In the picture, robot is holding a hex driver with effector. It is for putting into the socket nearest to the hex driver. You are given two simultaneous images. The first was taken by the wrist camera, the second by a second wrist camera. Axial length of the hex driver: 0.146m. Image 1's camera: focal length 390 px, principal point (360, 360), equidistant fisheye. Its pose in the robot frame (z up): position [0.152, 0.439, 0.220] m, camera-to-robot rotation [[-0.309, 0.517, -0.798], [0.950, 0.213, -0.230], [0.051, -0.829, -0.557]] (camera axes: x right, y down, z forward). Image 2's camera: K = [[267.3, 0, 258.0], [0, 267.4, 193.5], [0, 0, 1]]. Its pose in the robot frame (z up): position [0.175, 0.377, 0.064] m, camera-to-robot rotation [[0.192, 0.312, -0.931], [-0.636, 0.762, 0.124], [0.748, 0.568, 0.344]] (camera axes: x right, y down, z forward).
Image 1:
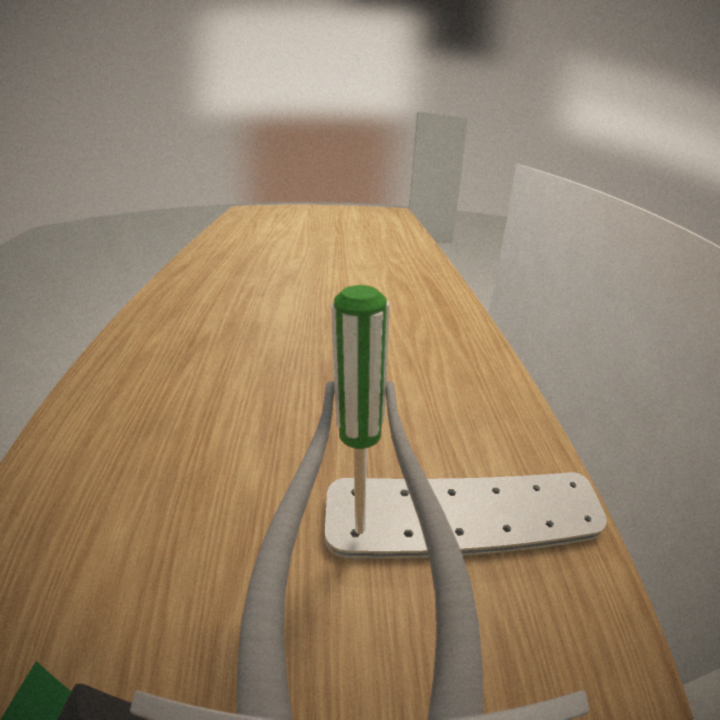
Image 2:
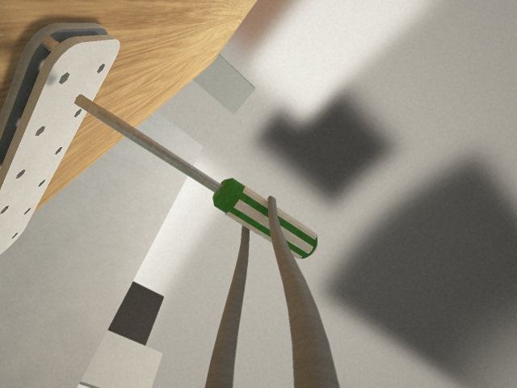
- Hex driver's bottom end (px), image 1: (360, 530)
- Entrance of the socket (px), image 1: (355, 533)
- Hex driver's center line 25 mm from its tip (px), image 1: (360, 506)
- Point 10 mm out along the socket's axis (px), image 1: (356, 524)
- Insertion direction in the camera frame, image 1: [-0.05, 0.83, 0.56]
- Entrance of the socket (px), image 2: (64, 78)
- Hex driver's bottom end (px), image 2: (77, 98)
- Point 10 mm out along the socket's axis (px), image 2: (86, 93)
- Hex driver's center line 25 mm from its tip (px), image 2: (130, 132)
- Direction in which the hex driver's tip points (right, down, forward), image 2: [-0.78, -0.52, -0.34]
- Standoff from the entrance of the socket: 9.3 mm
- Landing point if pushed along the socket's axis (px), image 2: (57, 84)
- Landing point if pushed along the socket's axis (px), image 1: (359, 538)
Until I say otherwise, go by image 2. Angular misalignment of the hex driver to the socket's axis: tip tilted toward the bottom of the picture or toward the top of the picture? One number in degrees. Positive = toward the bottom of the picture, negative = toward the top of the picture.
+3.1
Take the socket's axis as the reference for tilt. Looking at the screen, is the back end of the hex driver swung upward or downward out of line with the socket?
upward
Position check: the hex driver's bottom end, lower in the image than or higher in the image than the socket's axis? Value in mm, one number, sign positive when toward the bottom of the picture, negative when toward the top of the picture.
+3.9
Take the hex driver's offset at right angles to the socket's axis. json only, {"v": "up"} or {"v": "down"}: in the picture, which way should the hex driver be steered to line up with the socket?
{"v": "up"}
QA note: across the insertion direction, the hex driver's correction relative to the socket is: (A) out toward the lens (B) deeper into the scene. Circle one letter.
B
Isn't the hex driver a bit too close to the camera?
Yes
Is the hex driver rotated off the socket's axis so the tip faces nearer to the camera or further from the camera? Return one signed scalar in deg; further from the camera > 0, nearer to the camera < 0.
+0.6
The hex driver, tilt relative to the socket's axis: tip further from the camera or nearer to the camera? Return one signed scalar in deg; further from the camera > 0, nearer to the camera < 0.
+0.6
